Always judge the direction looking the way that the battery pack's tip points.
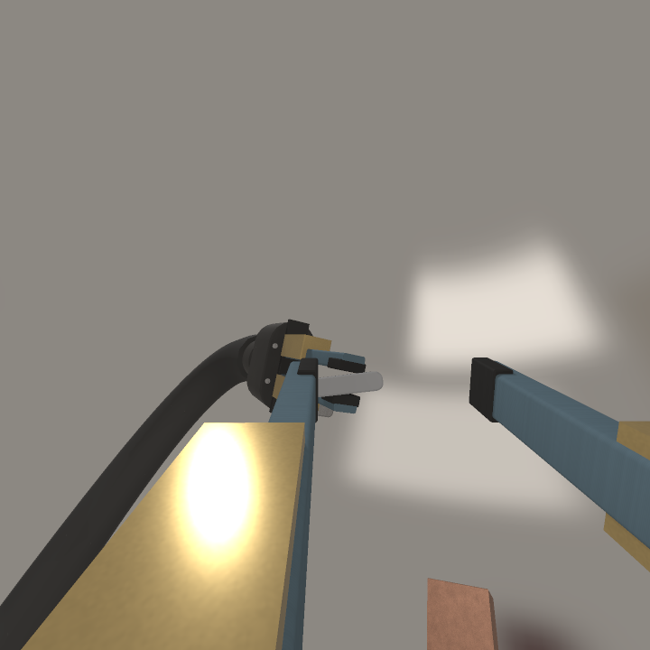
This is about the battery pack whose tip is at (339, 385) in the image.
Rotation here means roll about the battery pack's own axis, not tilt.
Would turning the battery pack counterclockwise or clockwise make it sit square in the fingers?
Counterclockwise

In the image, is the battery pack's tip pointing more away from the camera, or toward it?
Toward
